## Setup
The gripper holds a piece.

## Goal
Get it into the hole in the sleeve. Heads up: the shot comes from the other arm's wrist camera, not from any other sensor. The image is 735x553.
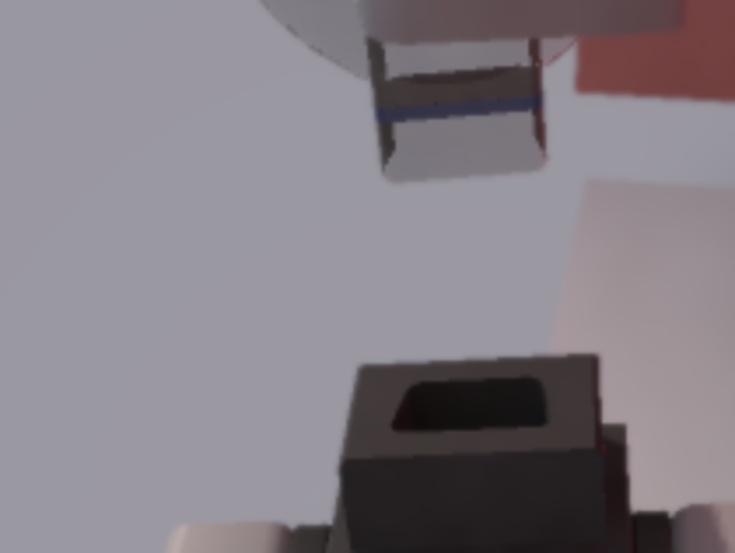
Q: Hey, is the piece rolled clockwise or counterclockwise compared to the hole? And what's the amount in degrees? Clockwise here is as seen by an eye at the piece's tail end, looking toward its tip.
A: 3° counterclockwise
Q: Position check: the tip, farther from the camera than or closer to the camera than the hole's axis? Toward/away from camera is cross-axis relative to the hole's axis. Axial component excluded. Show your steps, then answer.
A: Tip at [465, 161], hole at [472, 404]
Gap along the axis ≈ 13.5 mm
Pushed straight in, it lands at [484, 377]
Its miss has a component of 25.0 px farther from the camera
Scale that way ≈ 9.1 px/mm
Offset = 25.0 / 9.1 = 2.7 mm
So: Farther
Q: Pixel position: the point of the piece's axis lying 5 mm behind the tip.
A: [457, 68]
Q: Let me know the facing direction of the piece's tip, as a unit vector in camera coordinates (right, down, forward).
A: [0.09, 0.81, 0.58]
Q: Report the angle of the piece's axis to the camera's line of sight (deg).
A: 69
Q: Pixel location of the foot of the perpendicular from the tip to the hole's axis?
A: [451, 184]
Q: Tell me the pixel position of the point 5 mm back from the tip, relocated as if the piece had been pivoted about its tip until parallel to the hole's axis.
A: [456, 70]
